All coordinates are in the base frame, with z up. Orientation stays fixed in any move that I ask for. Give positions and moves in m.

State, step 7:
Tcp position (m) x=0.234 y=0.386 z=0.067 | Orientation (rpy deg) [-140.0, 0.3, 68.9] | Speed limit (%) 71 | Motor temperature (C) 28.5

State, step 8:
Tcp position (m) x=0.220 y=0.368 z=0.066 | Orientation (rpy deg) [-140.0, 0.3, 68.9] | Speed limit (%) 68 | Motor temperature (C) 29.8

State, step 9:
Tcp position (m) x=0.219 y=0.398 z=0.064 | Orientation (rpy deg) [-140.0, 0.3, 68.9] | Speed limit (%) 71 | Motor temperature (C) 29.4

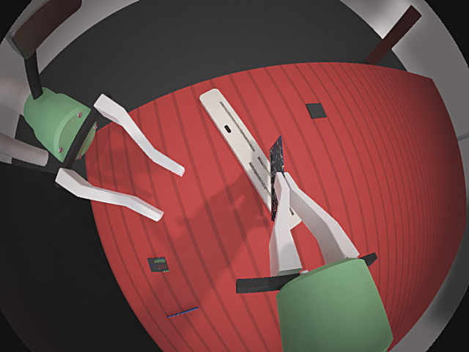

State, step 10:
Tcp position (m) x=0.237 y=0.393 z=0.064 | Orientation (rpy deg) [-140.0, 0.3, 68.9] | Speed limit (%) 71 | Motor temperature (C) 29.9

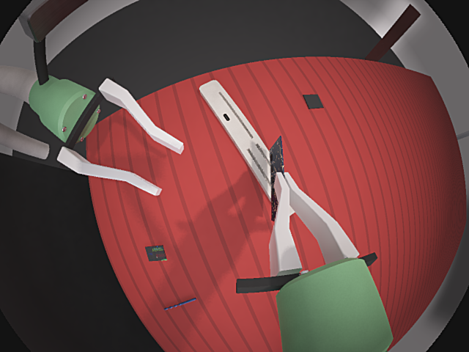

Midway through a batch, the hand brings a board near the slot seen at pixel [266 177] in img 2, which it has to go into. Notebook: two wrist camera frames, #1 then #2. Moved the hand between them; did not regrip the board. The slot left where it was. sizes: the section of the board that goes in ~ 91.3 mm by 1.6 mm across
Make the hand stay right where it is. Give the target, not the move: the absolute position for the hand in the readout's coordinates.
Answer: x=0.237 y=0.393 z=0.064
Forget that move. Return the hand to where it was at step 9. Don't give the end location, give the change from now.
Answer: x=-0.018 y=0.005 z=0.000
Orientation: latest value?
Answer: [-140.0, 0.3, 68.9]
